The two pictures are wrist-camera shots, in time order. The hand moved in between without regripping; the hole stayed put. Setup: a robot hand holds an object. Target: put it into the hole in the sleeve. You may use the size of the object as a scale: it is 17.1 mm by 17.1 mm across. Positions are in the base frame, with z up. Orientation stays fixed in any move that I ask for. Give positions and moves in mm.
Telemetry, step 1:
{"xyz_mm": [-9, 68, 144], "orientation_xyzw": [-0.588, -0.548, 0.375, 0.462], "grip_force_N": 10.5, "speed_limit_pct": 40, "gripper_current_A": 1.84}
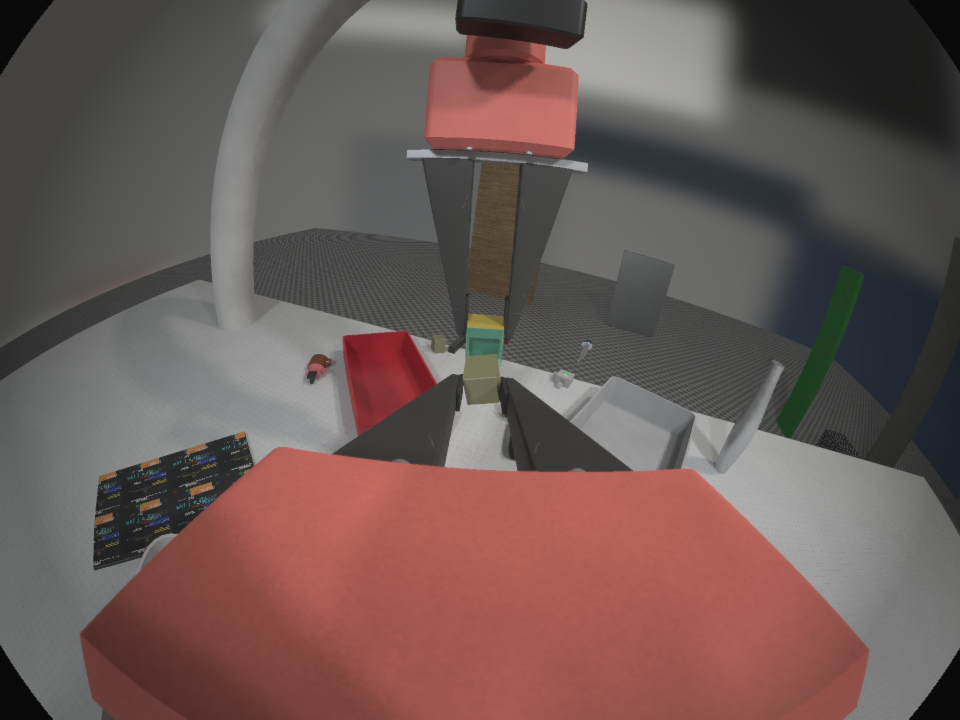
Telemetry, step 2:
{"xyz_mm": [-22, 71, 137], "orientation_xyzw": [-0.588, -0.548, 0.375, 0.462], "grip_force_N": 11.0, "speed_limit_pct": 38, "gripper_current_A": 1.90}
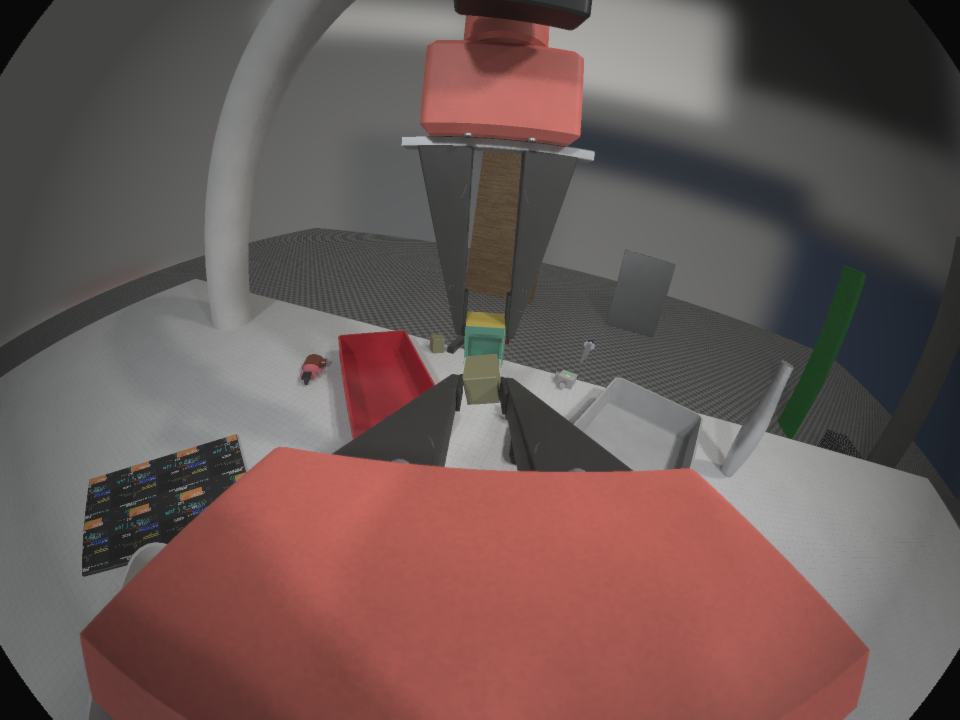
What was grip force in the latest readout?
11.0 N
